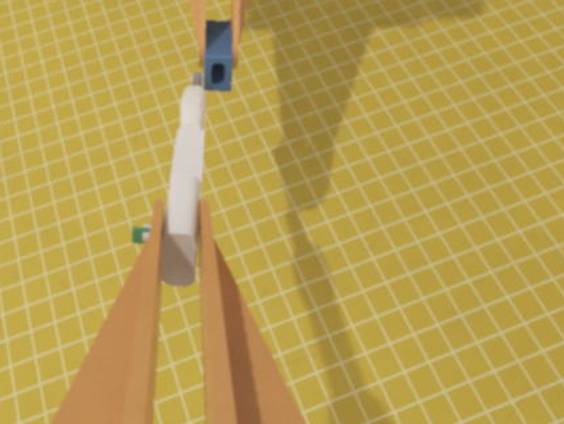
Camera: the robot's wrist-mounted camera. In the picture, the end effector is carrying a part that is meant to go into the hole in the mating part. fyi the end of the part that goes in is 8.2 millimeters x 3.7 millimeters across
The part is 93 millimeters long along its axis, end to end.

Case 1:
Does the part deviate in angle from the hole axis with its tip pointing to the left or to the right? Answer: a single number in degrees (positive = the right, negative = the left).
1
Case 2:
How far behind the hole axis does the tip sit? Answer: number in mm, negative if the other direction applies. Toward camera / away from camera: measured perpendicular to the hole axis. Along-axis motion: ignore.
1.8
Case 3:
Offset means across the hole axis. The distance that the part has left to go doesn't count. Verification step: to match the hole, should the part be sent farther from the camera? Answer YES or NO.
NO
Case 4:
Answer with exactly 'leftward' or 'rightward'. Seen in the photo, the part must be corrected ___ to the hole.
rightward
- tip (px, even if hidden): (197, 81)
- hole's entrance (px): (218, 74)
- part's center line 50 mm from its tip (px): (189, 155)
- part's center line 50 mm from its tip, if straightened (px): (193, 168)
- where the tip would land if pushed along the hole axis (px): (197, 78)
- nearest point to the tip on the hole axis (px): (218, 77)
